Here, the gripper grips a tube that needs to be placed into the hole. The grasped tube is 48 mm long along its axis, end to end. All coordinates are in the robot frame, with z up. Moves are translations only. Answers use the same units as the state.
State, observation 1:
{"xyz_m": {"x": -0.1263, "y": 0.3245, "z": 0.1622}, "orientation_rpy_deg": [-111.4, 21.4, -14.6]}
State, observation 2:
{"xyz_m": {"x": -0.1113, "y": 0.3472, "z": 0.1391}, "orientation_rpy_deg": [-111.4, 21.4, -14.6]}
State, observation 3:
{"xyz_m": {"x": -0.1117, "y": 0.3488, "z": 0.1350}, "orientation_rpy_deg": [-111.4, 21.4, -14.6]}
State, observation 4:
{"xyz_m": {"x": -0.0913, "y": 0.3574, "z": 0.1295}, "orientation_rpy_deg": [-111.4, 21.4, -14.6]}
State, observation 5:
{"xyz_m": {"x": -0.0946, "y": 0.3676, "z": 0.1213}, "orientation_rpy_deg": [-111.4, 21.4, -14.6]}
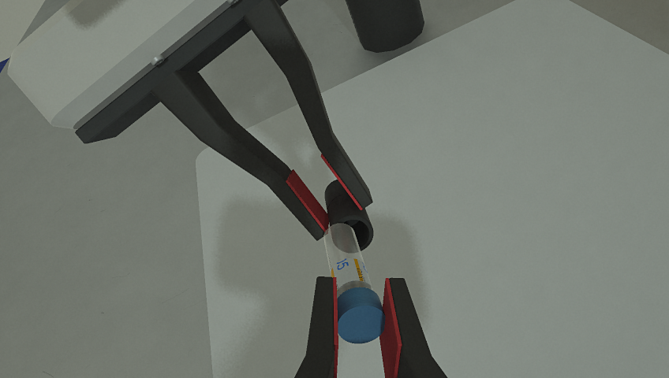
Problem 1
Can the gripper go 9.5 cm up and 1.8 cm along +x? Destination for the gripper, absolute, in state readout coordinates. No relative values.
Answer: {"x": -0.0766, "y": 0.3676, "z": 0.2163}
